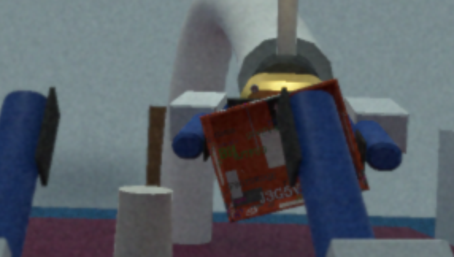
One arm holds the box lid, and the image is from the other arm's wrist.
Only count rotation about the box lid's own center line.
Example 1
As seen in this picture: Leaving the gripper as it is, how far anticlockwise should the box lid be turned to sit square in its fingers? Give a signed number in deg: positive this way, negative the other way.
-18

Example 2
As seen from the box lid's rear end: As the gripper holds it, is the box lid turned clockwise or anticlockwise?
Clockwise

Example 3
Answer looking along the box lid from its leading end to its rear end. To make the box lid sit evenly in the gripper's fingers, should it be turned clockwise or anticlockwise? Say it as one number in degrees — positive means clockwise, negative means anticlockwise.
18
